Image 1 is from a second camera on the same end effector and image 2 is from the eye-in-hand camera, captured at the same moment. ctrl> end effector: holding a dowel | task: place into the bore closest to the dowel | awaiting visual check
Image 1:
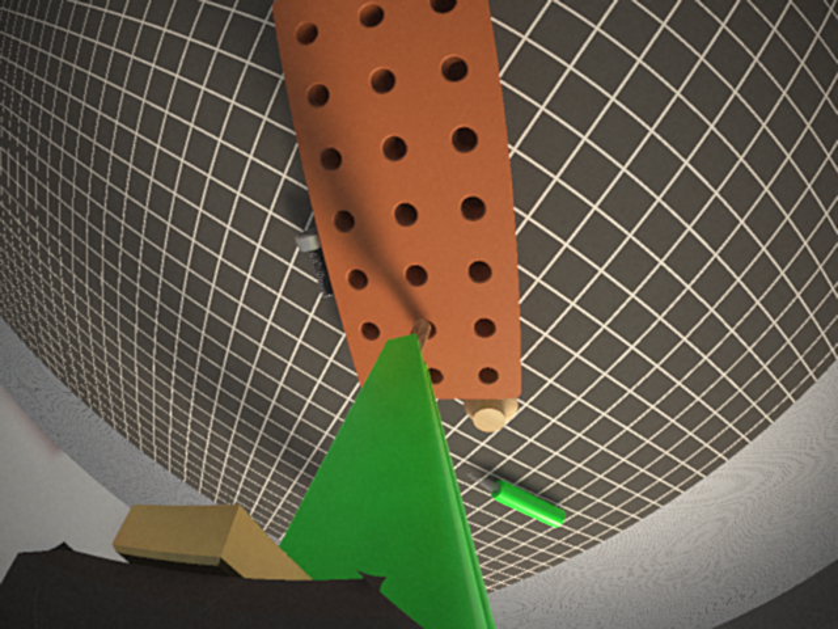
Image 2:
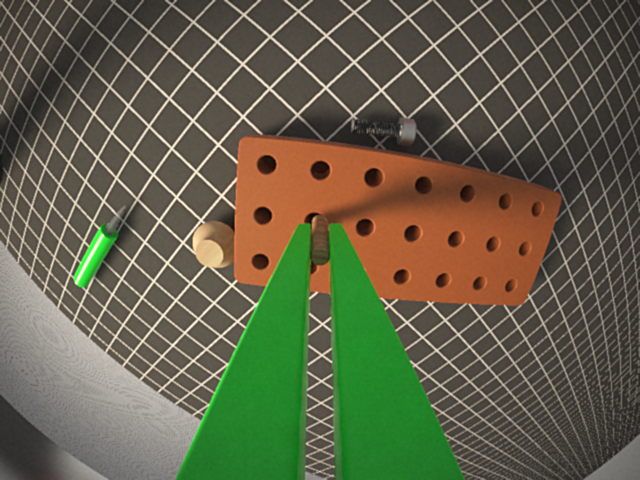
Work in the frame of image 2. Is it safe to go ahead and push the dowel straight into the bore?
Not yet. Move the dowel 0.28 cm left. Then slide it straight in.
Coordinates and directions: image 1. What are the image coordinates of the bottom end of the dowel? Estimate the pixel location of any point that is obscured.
(422, 325)
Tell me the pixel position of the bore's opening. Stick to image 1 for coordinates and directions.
(425, 329)
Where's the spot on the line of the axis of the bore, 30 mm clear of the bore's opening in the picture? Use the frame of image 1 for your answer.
(410, 370)
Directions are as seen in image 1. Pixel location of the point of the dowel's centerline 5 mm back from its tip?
(420, 331)
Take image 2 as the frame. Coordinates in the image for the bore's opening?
(314, 221)
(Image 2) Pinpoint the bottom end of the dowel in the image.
(319, 221)
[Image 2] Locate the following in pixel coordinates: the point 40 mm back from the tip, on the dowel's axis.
(319, 254)
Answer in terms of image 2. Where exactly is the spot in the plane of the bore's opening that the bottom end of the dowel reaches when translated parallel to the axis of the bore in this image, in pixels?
(319, 220)
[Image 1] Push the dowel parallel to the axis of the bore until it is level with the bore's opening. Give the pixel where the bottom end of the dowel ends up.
(422, 324)
